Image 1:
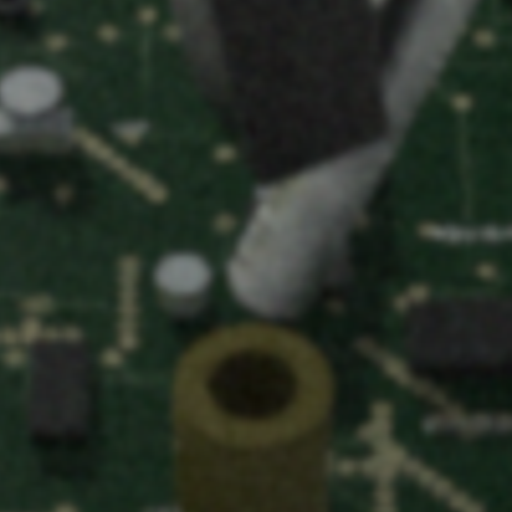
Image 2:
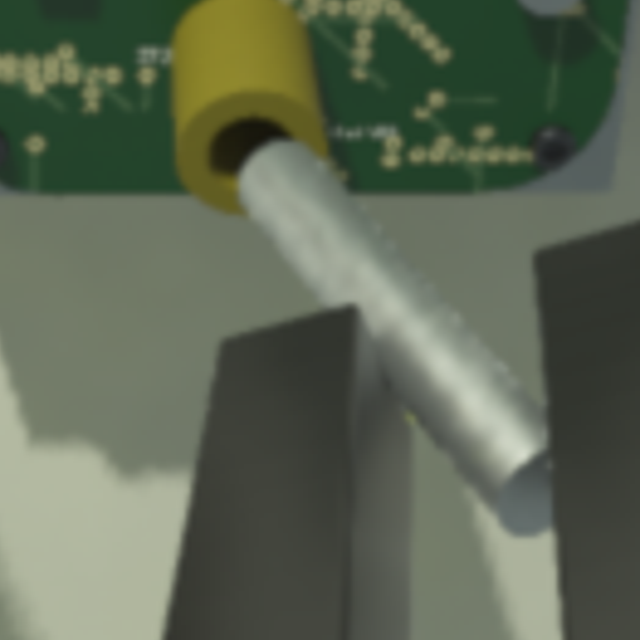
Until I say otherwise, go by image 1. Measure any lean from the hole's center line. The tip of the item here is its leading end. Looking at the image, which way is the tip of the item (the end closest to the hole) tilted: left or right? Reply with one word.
left
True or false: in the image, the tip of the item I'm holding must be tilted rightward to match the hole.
True
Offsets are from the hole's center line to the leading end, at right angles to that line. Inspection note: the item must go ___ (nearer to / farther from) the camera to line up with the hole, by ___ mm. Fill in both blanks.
Nearer to, 3.1 mm
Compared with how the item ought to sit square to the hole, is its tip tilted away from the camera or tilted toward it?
Toward it
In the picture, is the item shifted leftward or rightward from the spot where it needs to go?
It's shifted rightward.
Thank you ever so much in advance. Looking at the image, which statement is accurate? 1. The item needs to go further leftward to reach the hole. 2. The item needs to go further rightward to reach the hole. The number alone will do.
1
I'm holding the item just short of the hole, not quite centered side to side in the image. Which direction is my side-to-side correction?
Leftward.
